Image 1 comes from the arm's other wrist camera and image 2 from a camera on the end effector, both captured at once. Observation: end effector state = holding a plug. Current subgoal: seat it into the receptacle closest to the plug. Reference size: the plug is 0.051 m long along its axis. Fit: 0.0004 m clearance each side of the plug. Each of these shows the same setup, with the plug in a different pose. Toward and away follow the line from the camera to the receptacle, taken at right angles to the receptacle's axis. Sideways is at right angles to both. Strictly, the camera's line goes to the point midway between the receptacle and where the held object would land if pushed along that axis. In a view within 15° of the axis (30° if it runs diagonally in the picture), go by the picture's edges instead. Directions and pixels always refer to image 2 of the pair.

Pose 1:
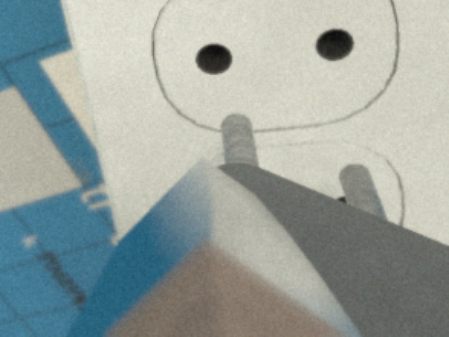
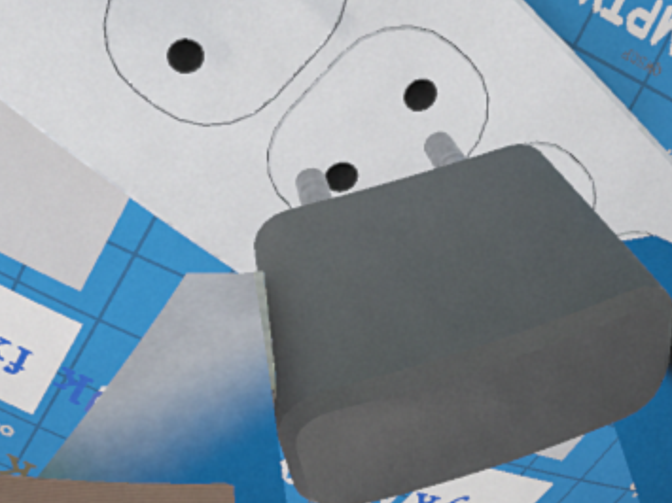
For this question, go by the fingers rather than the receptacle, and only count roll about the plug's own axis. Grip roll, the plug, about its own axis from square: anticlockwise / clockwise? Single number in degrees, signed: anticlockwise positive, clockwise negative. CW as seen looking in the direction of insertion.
15
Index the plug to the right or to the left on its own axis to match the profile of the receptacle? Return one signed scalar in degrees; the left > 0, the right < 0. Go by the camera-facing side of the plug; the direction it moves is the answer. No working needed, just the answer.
35
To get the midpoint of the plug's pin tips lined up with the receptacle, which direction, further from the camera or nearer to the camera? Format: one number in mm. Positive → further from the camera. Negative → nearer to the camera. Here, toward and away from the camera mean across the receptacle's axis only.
5.8
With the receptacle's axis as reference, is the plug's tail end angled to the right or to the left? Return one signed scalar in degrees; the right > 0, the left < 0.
0
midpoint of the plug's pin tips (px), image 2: [374, 162]
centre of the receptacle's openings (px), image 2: [380, 137]

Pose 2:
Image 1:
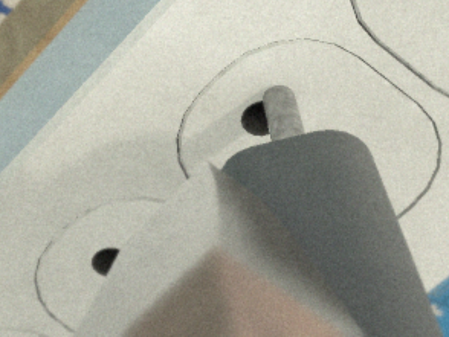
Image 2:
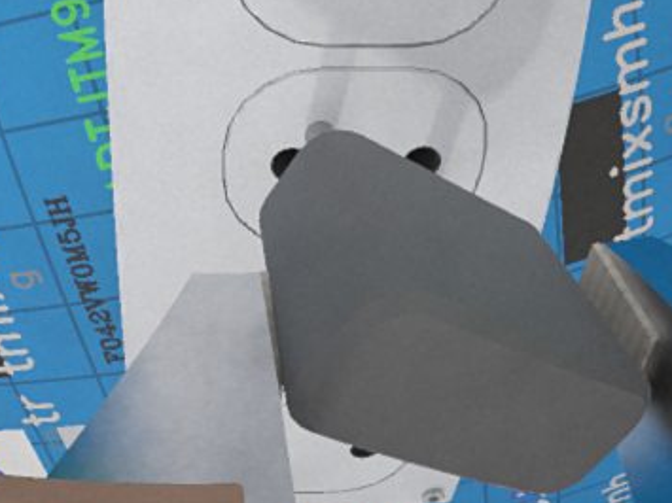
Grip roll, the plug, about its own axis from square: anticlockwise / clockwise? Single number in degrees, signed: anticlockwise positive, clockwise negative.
-30
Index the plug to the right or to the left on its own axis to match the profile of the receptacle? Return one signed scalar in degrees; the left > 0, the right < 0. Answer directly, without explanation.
30
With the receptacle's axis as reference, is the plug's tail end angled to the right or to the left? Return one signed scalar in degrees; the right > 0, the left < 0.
4
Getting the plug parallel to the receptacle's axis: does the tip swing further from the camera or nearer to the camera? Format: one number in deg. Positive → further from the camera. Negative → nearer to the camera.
-4
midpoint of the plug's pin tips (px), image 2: [373, 162]
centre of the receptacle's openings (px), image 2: [357, 164]

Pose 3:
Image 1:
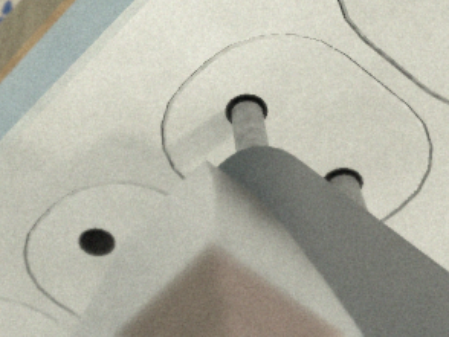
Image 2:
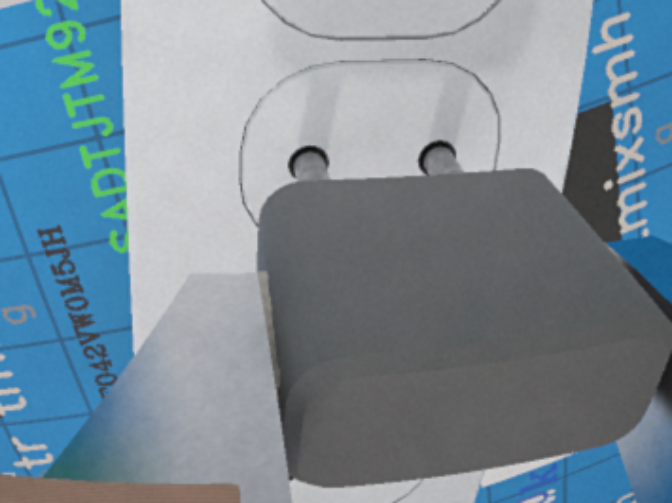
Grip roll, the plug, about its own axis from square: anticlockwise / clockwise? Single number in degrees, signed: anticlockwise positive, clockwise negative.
0
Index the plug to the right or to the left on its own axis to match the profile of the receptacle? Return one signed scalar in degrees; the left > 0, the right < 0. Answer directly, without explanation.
0
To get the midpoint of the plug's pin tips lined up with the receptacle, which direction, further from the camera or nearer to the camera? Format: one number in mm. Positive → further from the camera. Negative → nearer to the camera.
0.0
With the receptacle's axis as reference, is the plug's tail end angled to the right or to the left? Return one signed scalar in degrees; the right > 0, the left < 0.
0
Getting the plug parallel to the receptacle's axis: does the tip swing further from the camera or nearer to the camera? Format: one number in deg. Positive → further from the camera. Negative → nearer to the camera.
0
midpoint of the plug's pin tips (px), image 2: [374, 162]
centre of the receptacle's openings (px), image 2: [374, 161]
